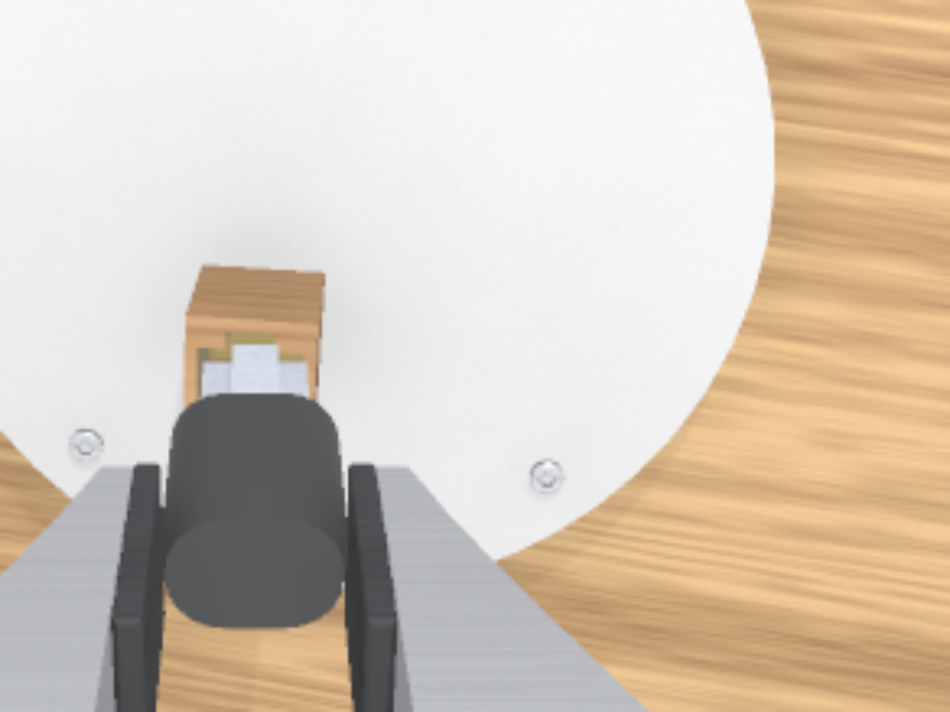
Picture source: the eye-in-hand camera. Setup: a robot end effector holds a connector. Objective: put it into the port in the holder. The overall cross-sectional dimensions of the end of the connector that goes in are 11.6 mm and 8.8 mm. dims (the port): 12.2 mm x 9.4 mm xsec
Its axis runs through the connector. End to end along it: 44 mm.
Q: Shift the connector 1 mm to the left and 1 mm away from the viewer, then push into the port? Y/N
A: No. Tilt the connector's back end 4 degrees to the left, pivoting on its tip. Roll it 2 degrees clockwise, as seen from its back end. Then make that move, and slide it straight in.
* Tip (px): [255, 389]
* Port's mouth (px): [249, 380]
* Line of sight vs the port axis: 23 degrees
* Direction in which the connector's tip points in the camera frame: [0.00, -0.48, 0.88]
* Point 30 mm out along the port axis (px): [225, 493]
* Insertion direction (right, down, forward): [0.08, -0.48, 0.88]
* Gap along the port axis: 4 mm
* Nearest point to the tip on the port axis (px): [246, 394]
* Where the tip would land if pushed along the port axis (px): [257, 375]
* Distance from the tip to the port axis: 1 mm
